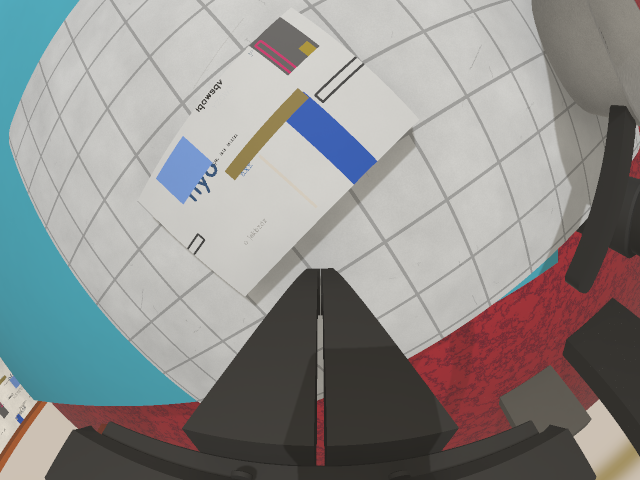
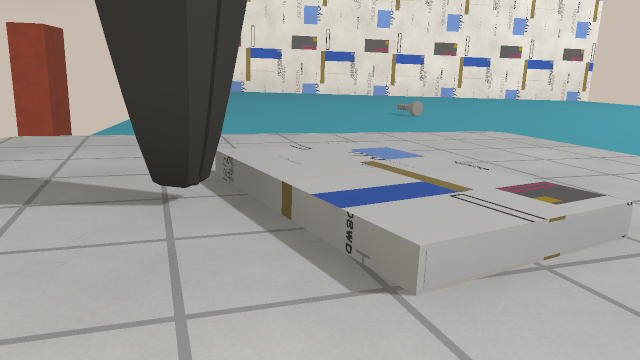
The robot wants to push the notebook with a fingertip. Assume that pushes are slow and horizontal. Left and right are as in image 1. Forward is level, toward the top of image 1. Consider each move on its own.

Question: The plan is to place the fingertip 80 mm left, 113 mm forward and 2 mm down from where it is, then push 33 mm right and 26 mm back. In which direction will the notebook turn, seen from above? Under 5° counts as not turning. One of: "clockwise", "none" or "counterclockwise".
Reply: none

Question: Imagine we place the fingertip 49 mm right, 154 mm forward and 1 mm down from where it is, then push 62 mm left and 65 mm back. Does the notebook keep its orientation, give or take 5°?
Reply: Yes.

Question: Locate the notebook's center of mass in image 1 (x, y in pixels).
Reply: (262, 154)

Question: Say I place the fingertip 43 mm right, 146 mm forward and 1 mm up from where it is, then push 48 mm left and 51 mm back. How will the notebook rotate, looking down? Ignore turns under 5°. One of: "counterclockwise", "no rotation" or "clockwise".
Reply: no rotation

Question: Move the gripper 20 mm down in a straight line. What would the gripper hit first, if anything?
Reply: The table

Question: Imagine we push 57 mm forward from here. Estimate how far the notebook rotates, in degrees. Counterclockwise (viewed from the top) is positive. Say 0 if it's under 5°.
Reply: 16

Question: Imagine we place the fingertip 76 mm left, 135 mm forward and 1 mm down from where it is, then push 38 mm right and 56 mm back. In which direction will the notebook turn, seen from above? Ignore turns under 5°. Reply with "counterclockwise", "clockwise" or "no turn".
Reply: no turn

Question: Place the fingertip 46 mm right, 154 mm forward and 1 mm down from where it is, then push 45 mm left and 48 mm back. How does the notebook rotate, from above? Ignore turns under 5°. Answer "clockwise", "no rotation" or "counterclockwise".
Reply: no rotation
